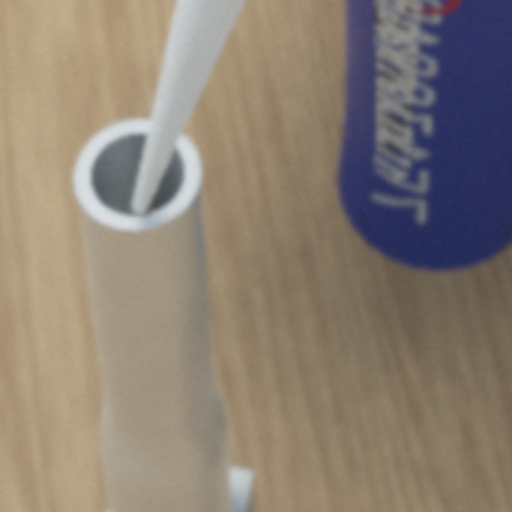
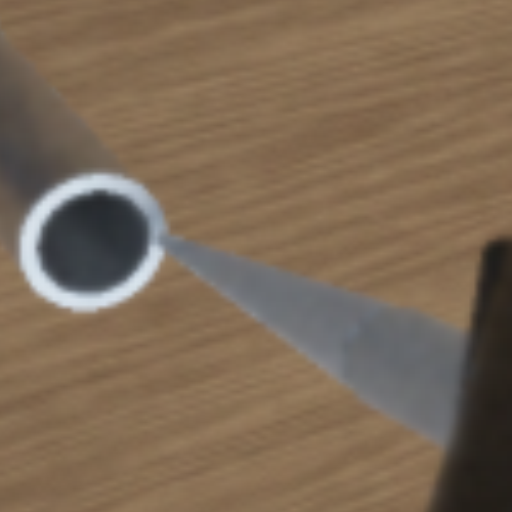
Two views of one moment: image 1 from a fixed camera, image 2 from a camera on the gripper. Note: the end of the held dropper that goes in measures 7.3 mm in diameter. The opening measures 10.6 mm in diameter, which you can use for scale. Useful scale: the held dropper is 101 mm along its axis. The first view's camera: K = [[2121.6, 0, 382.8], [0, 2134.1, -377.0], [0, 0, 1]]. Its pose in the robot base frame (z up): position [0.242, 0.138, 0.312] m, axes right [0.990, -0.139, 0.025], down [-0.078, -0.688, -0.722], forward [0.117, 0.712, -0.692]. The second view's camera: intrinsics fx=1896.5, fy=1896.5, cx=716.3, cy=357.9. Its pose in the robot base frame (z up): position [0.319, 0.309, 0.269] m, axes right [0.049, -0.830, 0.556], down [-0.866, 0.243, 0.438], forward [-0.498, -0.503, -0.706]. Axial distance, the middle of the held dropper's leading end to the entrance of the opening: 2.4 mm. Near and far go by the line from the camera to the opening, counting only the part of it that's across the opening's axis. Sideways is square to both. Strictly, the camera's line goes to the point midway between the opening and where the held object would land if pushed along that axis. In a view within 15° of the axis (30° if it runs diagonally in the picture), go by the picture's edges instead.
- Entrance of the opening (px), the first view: x=137, y=173
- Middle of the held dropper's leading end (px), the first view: x=139, y=208
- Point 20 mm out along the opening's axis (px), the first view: x=127, y=67
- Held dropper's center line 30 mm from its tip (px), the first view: x=194, y=45
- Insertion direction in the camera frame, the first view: [-0.02, 0.72, 0.69]
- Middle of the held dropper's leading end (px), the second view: x=163, y=240
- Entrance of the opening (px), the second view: x=94, y=243
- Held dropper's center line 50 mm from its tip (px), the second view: x=397, y=359
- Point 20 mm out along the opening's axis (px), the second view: x=170, y=335
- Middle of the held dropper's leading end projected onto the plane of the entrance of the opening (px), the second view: x=154, y=230
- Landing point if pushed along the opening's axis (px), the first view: x=140, y=220

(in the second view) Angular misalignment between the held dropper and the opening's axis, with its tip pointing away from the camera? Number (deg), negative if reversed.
11

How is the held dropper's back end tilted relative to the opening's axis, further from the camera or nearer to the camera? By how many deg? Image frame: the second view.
Nearer, 11 degrees

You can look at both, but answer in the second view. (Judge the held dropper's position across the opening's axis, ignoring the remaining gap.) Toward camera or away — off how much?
2.8 mm away from the camera.

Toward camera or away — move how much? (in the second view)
2.8 mm toward the camera.

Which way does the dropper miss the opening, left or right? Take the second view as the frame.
right

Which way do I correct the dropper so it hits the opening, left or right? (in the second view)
left
